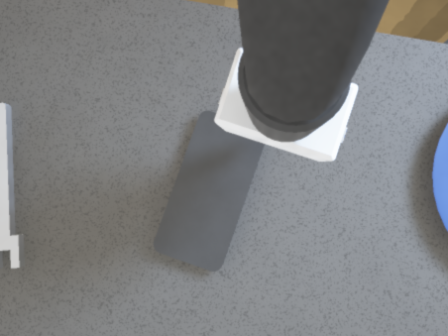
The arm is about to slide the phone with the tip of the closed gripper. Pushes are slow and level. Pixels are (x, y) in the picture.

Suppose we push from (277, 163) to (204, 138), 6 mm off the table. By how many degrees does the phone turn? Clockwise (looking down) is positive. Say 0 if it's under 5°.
-38
